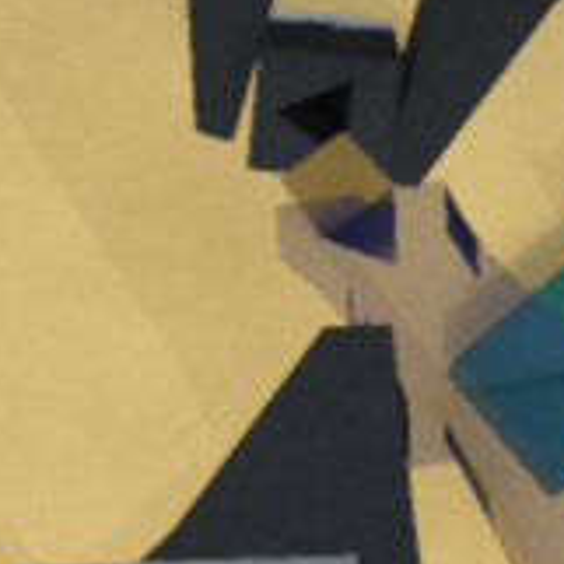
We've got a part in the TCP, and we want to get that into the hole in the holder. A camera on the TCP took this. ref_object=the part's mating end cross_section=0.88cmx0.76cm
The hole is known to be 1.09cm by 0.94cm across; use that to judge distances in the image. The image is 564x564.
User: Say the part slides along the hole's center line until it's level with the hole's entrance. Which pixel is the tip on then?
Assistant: (319, 114)

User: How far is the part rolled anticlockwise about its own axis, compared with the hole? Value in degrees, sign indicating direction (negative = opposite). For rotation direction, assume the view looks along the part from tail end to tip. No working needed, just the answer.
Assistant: 9.8

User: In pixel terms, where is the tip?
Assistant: (321, 170)

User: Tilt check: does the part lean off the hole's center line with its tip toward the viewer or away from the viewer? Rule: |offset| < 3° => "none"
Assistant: none

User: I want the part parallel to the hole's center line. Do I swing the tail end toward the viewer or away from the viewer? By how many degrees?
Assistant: 2.1° toward

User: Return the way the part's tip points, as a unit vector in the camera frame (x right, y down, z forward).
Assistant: [-0.24, -0.26, 0.94]

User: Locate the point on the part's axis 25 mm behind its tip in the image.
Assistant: (396, 261)

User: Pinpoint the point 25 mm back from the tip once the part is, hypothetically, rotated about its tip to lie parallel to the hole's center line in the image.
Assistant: (326, 259)
